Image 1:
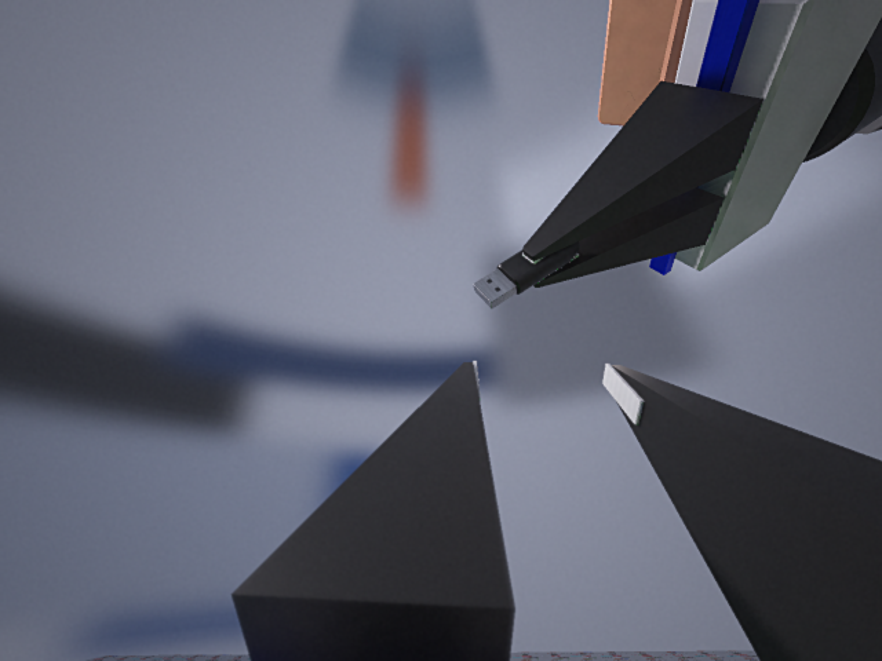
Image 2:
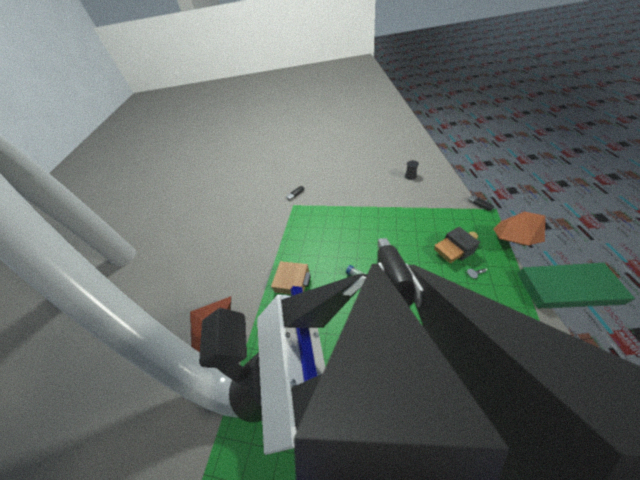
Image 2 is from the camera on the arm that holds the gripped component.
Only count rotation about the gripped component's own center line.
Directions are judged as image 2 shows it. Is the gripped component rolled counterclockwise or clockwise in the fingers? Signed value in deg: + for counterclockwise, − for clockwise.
6
